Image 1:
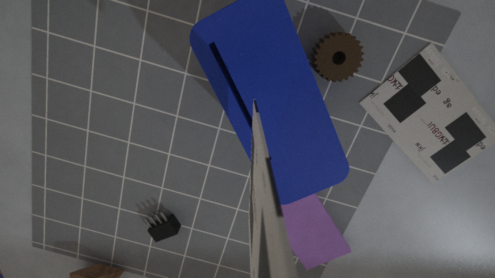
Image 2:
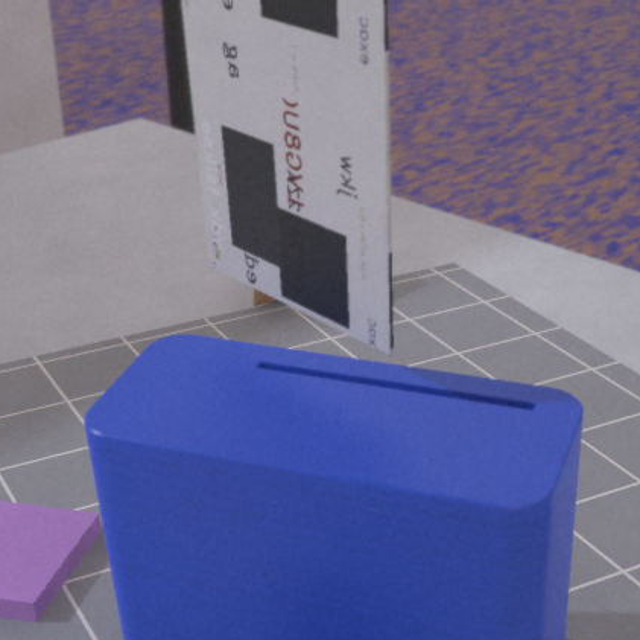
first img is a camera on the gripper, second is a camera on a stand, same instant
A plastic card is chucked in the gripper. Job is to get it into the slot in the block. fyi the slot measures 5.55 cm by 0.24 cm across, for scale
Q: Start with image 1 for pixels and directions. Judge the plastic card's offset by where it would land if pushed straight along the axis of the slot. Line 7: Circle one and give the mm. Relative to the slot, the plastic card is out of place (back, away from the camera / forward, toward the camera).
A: Back, away from the camera, 22.2 mm

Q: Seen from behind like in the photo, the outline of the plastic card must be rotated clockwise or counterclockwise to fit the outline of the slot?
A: counterclockwise

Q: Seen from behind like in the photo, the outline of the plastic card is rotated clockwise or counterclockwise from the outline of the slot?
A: clockwise

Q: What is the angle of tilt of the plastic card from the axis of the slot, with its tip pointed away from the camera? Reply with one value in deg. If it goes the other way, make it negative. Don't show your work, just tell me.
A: 0.0
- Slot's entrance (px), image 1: [242, 105]
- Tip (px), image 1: [251, 164]
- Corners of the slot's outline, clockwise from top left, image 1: [208, 44], [213, 41], [271, 159], [266, 161]
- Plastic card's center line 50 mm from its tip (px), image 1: [258, 250]
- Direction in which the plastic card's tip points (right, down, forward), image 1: [-0.01, -0.33, 0.94]
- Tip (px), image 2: [295, 307]
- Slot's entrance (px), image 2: [390, 384]
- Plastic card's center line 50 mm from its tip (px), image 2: [278, 52]
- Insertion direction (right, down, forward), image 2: [0.06, 0.82, 0.57]
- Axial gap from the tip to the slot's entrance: 10.3 mm
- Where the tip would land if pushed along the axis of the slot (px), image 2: [298, 353]
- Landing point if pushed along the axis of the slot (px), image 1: [250, 154]
